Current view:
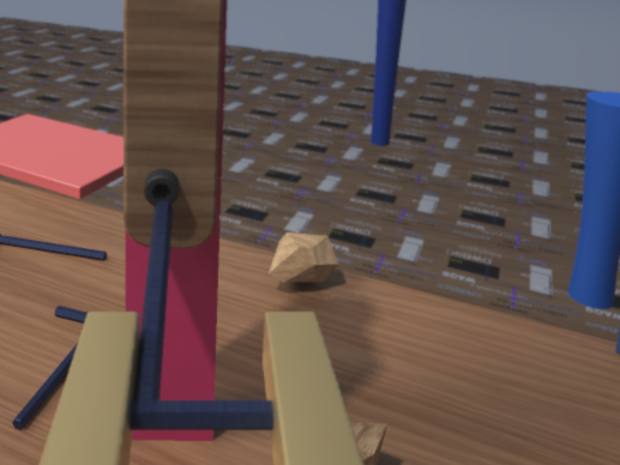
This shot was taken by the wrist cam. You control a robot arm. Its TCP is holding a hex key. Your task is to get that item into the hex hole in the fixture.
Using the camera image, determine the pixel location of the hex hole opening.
(161, 192)
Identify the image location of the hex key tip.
(163, 207)
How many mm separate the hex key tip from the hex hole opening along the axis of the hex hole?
2.0 mm
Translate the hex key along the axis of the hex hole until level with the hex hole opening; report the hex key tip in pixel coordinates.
(164, 203)
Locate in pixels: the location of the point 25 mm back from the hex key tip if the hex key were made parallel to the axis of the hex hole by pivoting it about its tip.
(157, 264)
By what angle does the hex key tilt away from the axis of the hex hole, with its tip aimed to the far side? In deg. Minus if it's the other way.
-8.0
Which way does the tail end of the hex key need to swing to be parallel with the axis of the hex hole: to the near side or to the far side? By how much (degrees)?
8.0° to the near side
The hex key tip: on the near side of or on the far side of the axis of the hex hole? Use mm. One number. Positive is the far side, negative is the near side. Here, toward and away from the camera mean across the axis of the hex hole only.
+2.7
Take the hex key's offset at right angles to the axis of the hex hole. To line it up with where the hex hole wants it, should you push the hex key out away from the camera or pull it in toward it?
Pull in
